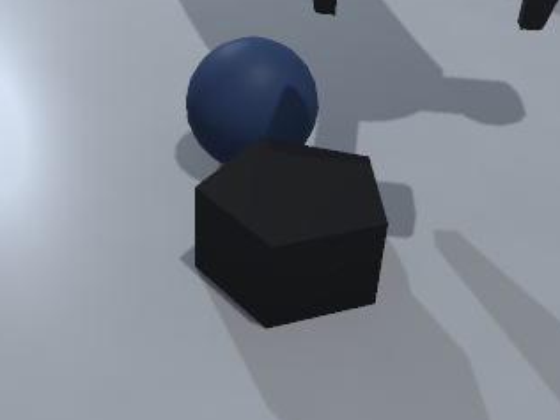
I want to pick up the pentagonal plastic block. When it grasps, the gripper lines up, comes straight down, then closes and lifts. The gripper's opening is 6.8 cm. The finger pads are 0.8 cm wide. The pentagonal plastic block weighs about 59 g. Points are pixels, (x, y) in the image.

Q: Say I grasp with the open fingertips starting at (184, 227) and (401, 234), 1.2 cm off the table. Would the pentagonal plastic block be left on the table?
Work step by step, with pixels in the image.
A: Way in: clear.
The fingers overlap it by 1.8 cm from their tips.
Width at the pads: 5.3 cm
Once gripped, the pads press on it about 10° from head-on.
Weight: about 59 g
Center of mass: (293, 228), 0.4 cm horizontally from the middle of where it's gripped
The pads can hold that.
Answer: No
